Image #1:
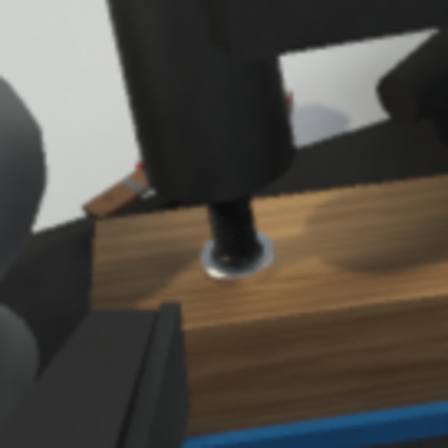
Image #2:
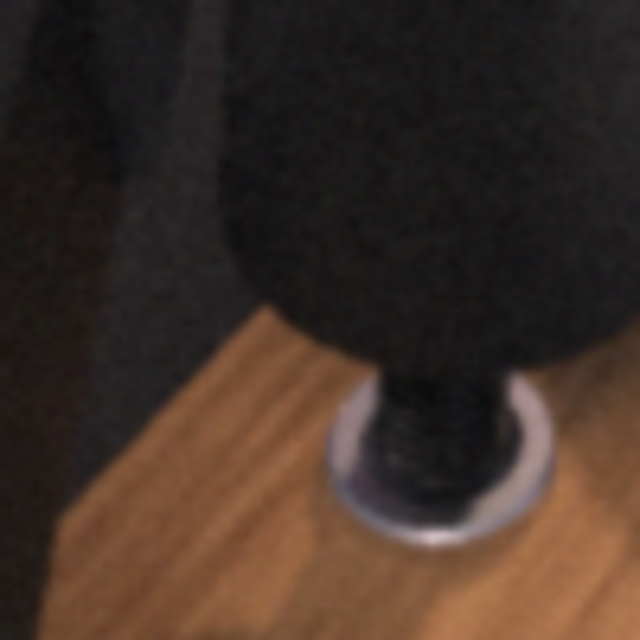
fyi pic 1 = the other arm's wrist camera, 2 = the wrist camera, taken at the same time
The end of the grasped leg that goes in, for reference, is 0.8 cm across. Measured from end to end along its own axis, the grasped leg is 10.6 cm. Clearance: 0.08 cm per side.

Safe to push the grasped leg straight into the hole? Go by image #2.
Not yet. Tilt the grasped leg's top 4 degrees left, pivoting on its leading end. Then push it straight in.
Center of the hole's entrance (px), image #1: (237, 251)
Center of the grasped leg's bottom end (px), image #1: (237, 250)
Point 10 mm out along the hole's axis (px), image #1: (230, 207)
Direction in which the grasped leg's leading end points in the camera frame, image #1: [0.10, 0.85, 0.52]
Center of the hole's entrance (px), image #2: (442, 439)
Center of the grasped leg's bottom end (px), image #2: (439, 435)
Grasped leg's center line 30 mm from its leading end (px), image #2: (470, 37)
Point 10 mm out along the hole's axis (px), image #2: (439, 312)
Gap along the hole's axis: 0.04 cm
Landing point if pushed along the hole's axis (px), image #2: (440, 440)
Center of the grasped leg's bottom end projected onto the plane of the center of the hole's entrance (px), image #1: (238, 251)
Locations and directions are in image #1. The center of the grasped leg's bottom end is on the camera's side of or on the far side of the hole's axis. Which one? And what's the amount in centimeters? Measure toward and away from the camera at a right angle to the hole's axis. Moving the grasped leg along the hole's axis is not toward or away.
Camera's side, 0.01 cm
